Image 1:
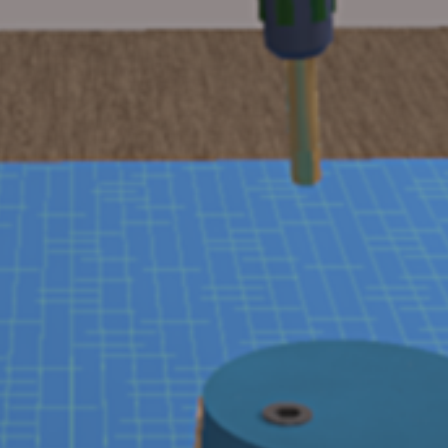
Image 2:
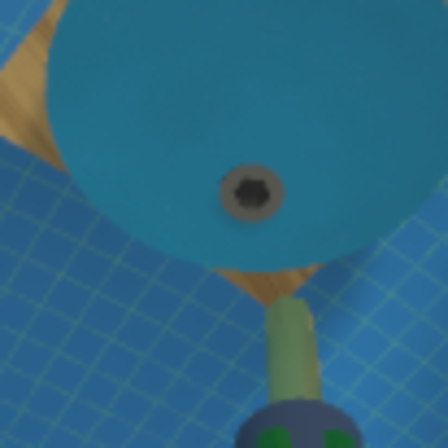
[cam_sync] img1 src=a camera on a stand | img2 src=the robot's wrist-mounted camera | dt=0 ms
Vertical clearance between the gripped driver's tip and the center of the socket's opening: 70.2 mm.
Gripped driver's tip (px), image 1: [306, 182]
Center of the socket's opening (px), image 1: [287, 412]
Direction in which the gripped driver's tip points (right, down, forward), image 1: [0.12, 0.84, 0.52]
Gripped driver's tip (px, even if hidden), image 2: [288, 313]
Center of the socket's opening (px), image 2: [251, 193]
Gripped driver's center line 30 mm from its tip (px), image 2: [296, 414]
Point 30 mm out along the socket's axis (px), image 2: [260, 236]
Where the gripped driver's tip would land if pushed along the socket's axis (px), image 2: [260, 192]
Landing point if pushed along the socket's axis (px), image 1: [293, 414]
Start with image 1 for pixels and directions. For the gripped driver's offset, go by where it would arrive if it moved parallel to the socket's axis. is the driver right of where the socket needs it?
yes
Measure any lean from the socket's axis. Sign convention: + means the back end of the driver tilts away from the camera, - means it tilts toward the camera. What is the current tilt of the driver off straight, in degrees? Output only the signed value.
-2
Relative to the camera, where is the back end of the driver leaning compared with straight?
Toward the camera
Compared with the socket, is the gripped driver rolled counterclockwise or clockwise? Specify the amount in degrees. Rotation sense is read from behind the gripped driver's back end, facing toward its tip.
Unclear from this view: probably between 11° clockwise and 18° counterclockwise. A closer look or another angle would help.
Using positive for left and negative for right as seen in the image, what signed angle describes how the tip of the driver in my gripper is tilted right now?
-6°
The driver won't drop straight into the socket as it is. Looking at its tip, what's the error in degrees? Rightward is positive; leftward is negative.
+6°
